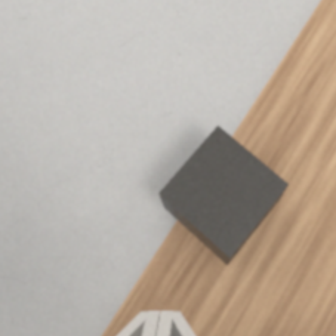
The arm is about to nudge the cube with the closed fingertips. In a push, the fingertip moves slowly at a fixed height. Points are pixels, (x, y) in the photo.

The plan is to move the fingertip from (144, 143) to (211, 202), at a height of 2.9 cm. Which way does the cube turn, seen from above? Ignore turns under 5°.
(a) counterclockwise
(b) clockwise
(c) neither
a
